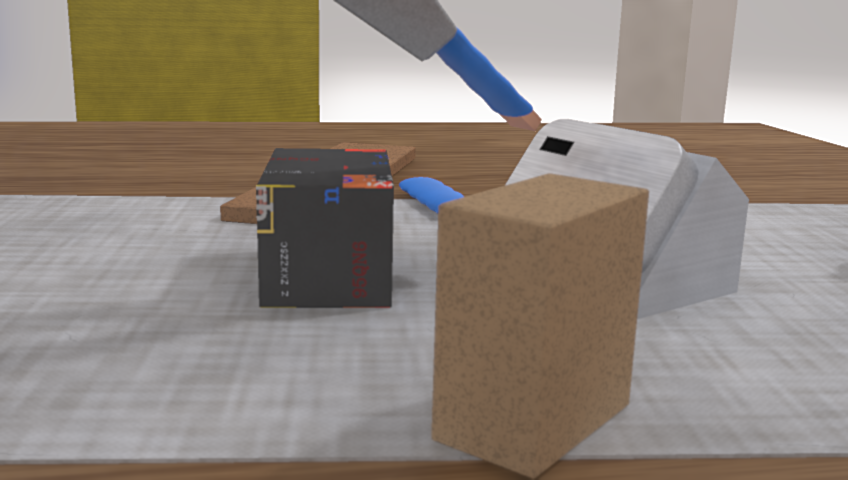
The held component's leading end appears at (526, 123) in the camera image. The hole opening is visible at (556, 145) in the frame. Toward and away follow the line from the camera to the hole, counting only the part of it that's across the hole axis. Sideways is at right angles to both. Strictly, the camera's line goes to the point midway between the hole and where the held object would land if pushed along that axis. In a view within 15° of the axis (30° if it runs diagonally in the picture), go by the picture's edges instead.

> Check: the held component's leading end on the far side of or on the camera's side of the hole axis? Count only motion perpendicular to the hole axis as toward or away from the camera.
far side
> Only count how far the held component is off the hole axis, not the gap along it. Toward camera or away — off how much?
5 mm away from the camera.
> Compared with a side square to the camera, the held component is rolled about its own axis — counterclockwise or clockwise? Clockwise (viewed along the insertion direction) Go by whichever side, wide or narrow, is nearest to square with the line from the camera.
counterclockwise
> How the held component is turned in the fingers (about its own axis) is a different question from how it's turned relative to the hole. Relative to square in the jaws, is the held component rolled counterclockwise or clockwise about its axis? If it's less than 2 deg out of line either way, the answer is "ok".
counterclockwise
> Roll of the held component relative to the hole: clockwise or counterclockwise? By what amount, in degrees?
clockwise, 0.2 deg
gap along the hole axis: 15 mm
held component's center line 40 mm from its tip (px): (465, 60)
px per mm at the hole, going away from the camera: 1.6
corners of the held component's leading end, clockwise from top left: (518, 115), (542, 119), (535, 131), (511, 126)
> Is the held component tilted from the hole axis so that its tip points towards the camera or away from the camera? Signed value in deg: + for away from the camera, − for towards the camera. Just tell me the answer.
0.0
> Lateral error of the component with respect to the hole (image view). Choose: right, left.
Left
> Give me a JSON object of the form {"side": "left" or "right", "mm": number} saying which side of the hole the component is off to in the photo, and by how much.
{"side": "left", "mm": 2}
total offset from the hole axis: 5 mm
